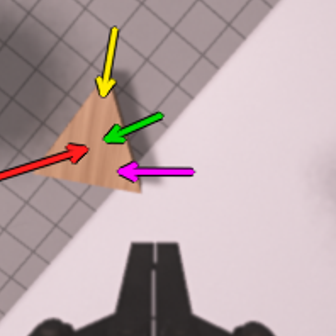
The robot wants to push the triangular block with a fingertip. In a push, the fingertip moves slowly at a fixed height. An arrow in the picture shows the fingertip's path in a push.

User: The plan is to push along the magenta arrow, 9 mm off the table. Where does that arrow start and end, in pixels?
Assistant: From [191, 172] to [121, 171]

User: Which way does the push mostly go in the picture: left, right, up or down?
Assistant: left

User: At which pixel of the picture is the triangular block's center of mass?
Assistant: [94, 143]

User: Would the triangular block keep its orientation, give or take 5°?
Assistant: No.
